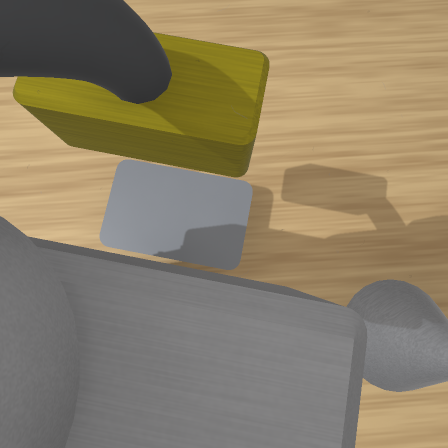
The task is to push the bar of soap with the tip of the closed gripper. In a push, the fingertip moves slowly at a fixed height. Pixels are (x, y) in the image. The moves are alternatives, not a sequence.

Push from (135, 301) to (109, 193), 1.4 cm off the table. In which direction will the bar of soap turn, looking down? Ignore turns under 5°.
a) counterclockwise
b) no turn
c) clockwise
c

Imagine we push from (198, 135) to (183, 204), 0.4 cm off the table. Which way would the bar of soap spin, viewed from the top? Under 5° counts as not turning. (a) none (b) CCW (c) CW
a

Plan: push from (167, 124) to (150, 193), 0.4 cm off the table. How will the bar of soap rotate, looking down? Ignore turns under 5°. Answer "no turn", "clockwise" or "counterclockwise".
counterclockwise

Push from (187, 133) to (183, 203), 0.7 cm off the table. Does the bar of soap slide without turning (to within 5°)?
Yes

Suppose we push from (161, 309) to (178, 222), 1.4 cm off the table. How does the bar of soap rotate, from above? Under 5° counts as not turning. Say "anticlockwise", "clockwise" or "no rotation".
no rotation

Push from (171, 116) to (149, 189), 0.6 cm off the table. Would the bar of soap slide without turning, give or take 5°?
No

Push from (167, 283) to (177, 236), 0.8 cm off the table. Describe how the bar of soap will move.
It slides along with almost no turn.

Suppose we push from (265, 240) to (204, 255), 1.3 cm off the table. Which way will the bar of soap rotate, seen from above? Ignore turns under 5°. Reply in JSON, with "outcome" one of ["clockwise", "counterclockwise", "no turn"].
{"outcome": "clockwise"}

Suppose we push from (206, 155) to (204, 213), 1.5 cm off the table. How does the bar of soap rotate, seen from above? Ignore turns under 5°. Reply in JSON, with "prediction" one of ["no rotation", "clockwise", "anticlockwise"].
{"prediction": "clockwise"}

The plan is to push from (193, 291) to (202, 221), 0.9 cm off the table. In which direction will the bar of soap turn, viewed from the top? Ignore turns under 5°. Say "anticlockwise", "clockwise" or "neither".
anticlockwise

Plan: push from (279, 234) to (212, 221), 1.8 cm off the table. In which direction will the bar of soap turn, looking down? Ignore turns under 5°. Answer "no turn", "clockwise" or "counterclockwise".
no turn

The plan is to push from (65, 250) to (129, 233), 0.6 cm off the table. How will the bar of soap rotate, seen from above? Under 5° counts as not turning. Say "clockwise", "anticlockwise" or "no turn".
no turn

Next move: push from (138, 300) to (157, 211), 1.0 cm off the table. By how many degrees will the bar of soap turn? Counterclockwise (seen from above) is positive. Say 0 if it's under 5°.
-19
